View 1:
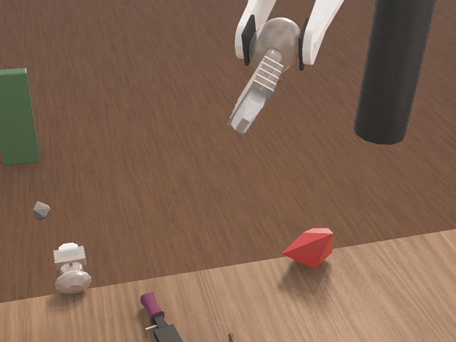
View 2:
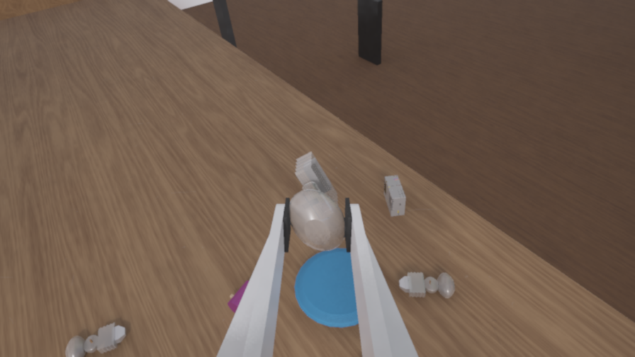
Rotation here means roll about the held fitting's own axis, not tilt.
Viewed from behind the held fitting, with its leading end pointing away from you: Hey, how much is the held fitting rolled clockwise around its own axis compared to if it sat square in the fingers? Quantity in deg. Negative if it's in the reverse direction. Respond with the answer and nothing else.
-29.6
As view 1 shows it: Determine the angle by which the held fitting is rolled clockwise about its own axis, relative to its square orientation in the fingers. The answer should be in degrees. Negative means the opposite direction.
29.6
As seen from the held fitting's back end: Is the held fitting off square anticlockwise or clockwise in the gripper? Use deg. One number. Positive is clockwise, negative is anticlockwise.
-29.6
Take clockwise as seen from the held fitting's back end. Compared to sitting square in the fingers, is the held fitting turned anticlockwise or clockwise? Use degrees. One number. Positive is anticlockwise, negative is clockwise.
29.6
